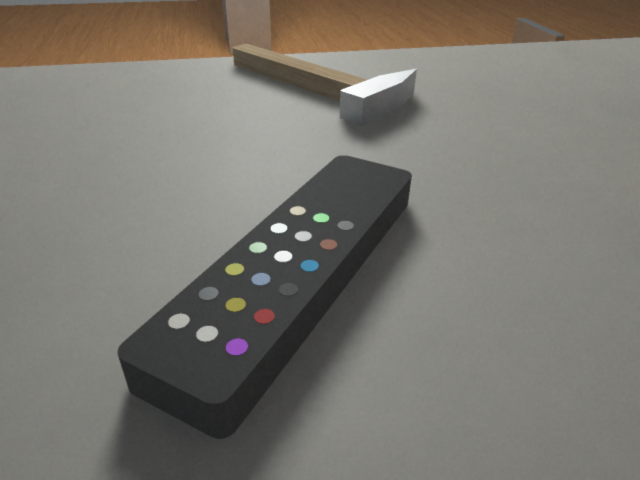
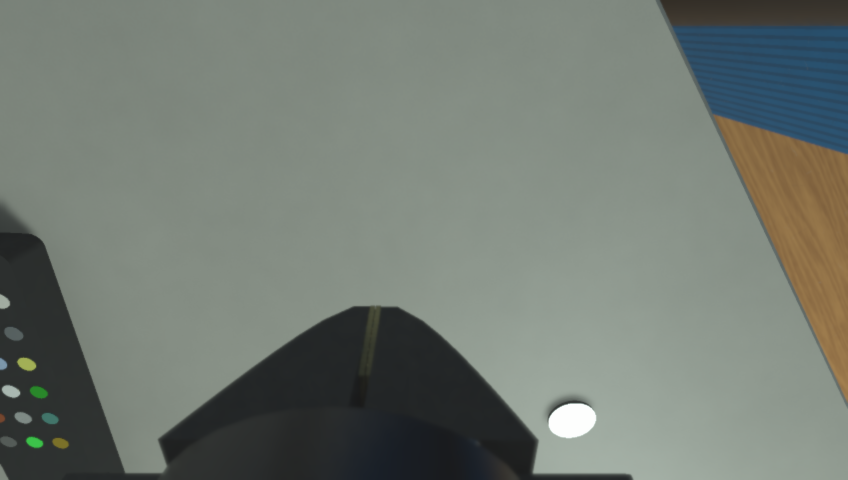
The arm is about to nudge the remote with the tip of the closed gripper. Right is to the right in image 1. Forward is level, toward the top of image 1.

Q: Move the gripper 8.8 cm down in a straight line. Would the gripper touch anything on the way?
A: Yes.
